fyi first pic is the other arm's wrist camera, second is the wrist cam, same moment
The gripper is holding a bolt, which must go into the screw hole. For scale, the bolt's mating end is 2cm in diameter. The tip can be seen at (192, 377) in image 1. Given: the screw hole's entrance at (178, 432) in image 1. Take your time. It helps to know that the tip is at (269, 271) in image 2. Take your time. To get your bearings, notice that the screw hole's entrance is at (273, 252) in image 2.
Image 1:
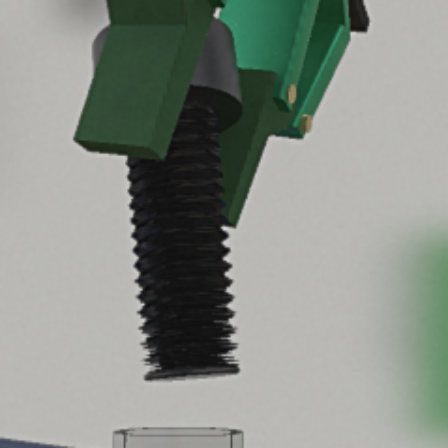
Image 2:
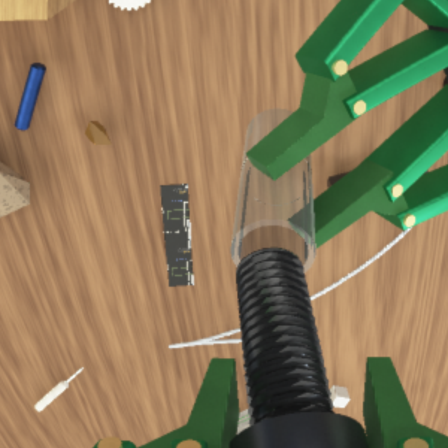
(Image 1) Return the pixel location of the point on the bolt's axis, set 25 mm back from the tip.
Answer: (181, 253)
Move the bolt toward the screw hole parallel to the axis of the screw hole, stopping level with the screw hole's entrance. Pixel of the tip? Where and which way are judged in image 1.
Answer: (192, 432)
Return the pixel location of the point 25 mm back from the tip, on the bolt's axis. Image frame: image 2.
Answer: (280, 340)
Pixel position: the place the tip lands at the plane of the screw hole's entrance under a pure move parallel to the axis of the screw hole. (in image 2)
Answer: (270, 246)
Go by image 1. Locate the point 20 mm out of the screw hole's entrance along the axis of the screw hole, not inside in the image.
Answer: (178, 332)
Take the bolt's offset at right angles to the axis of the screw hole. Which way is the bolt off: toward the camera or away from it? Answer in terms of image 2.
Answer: Toward the camera, 2.6 mm.
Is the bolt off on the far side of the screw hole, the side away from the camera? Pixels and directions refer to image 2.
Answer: No
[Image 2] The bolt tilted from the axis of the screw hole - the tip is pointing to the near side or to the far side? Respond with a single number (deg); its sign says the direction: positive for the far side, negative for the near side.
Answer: -1
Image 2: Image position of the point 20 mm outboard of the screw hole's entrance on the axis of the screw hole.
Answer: (271, 301)
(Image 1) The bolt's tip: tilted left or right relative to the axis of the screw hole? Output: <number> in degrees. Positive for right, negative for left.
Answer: 5
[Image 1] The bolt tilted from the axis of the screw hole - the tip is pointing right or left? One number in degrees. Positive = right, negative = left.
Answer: 5
